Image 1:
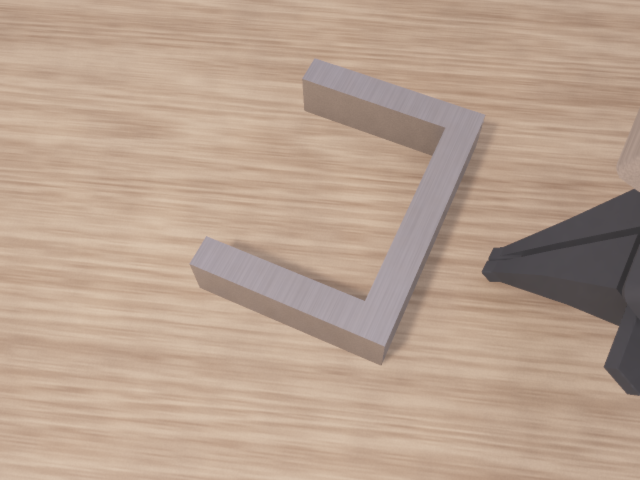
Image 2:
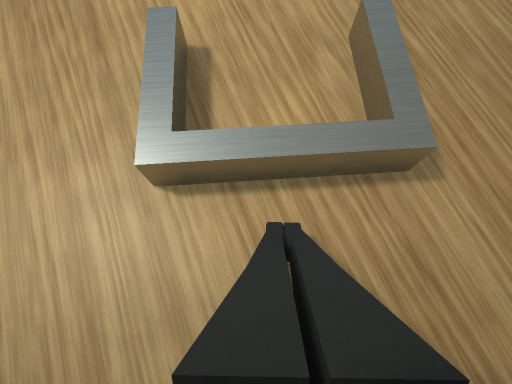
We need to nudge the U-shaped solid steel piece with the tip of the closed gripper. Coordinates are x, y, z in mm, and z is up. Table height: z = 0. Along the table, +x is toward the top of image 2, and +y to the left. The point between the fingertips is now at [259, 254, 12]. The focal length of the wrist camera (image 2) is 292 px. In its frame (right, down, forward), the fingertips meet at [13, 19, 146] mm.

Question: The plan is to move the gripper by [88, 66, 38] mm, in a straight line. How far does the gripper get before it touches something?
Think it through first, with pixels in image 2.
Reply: Path of the gripper's tip: [282, 229] to [146, 31]
Height above the table: 12 mm to 50 mm
After 37 mm, a finger hits the U-shaped solid steel piece at [225, 160].
Answer: About 37 mm

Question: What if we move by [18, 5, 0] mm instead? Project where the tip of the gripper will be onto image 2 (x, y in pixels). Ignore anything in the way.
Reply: [272, 195]
